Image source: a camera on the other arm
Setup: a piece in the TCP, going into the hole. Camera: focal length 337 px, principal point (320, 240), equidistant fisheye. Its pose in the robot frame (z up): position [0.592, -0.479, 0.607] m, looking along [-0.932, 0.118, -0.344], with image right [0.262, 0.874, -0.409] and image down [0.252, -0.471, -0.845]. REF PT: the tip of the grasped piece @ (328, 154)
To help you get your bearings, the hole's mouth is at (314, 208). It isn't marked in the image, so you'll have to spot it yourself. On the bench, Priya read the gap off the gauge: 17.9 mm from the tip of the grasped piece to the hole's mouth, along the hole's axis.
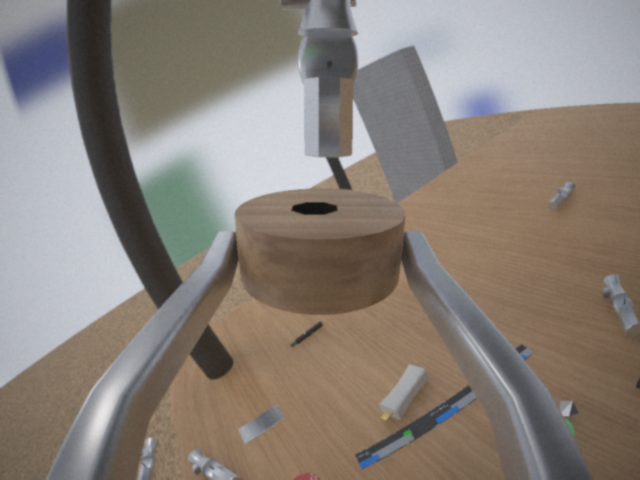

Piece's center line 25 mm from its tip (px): (328, 77)
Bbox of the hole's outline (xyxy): [291, 201, 337, 215]
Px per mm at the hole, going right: 3.0
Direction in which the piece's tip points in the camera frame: [0.00, 0.93, 0.37]
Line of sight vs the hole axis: 73°
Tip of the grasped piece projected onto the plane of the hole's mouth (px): (327, 207)
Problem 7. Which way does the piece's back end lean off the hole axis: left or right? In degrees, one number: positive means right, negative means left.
0
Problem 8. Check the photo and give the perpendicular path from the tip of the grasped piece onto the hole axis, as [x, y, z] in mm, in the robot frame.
[-0.2, -4.2, 1.8]
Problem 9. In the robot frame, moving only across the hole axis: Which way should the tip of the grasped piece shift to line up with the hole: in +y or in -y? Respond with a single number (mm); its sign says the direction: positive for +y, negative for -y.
-4
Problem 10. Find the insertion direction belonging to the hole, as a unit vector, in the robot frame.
[-0.11, -0.39, -0.91]
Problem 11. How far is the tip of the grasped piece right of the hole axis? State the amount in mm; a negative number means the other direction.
+4
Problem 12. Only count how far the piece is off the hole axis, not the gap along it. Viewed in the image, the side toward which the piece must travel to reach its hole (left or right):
Left
